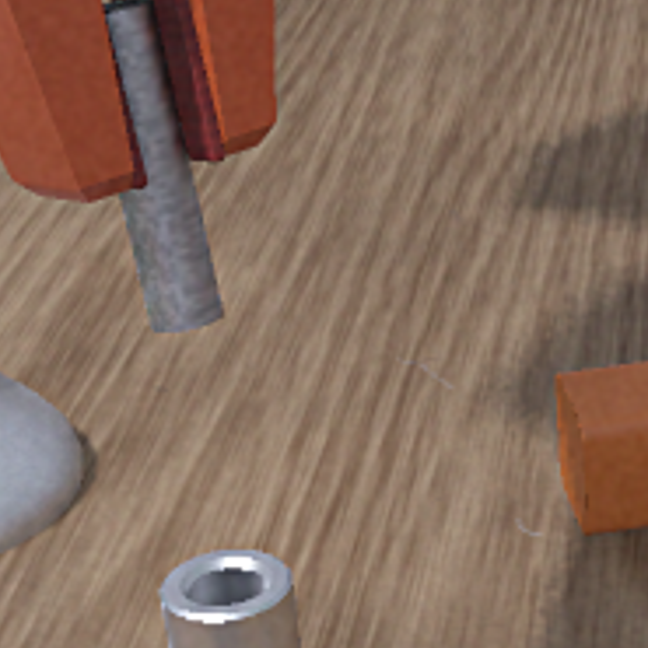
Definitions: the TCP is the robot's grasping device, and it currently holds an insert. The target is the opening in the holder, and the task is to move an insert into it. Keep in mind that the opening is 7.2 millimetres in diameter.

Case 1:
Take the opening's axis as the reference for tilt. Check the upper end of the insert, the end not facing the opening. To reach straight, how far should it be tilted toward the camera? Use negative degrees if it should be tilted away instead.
10.3°

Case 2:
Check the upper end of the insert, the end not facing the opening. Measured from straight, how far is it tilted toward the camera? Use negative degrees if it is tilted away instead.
-10.3°

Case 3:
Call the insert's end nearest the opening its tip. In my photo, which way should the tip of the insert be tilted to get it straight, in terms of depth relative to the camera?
Away from the camera

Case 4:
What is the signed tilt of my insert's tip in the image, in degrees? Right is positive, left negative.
4.5°
